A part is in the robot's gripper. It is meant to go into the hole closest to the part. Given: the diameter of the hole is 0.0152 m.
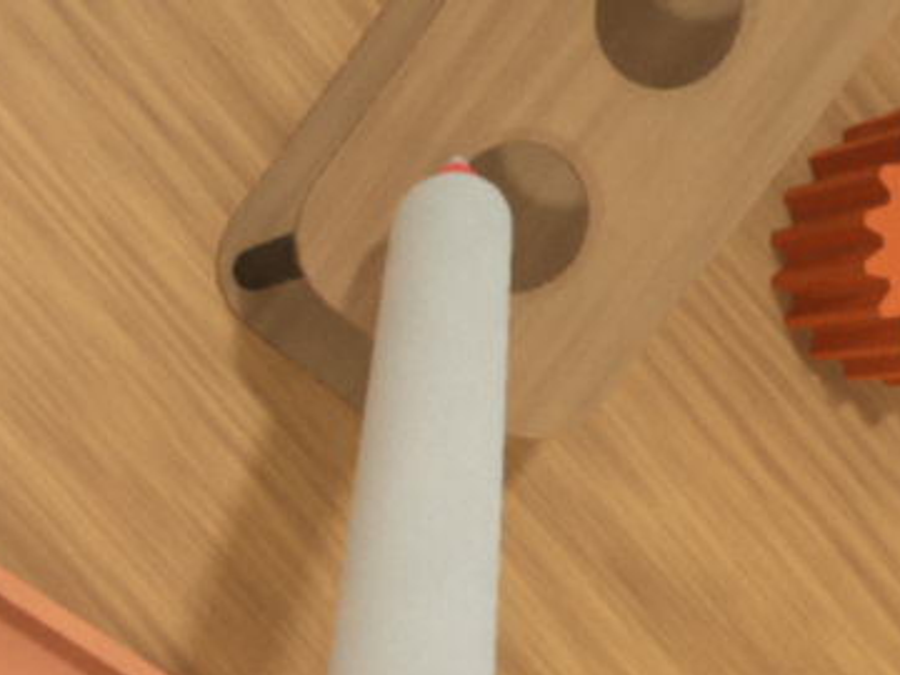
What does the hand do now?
Swing the part's rear end 19° up in the image and 25° away from the camera, pivoting on its leading end. Shift the part 7 mm down in the image and 5 mm away from the camera. Then push it straight in.

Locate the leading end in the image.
(456, 161)

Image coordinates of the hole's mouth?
(518, 217)

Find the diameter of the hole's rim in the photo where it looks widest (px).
155 px

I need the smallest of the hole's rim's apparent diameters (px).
144 px

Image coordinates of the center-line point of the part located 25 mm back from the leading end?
(448, 254)

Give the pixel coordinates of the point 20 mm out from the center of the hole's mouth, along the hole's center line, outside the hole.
(589, 196)

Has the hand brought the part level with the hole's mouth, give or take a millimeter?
Yes

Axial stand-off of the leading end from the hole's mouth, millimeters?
0 mm

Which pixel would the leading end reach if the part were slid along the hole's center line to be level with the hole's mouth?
(455, 162)
